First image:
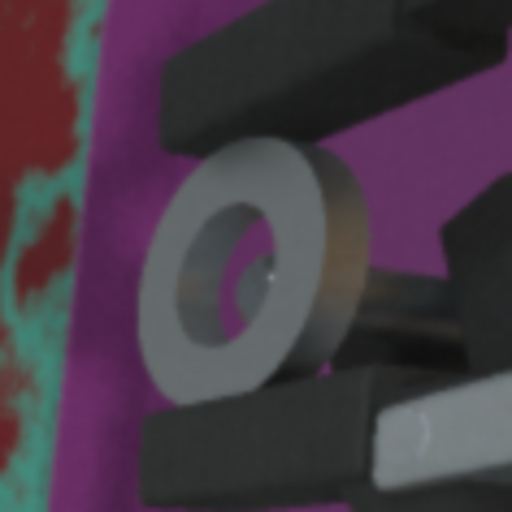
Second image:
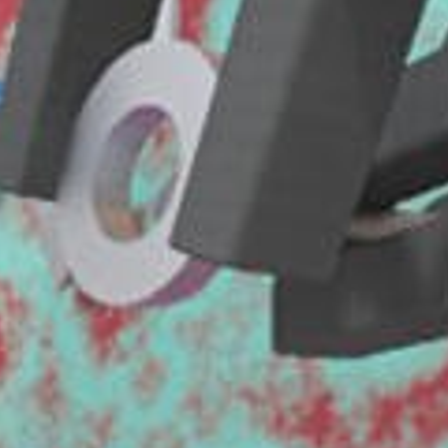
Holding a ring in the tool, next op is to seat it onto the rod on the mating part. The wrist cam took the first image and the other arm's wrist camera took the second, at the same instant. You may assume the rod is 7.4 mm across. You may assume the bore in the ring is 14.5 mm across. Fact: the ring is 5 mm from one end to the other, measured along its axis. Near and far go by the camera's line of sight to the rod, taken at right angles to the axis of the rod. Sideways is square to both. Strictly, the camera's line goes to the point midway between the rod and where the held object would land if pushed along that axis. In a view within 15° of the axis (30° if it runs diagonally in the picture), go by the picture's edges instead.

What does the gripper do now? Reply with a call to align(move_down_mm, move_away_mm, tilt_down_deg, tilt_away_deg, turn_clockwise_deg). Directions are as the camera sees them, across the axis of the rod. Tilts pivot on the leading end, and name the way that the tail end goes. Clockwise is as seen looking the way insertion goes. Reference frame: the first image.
align(0.7, 2.1, 0, 0, 0)
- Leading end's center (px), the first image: (267, 282)
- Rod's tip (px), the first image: (253, 288)
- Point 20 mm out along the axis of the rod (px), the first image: (87, 266)
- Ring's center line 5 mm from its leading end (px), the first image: (226, 276)
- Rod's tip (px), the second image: (169, 203)
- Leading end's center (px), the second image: (173, 182)
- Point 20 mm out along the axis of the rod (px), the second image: (16, 178)
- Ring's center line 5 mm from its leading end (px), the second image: (137, 175)
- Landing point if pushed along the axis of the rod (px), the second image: (175, 182)
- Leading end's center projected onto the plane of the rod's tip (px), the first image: (269, 282)
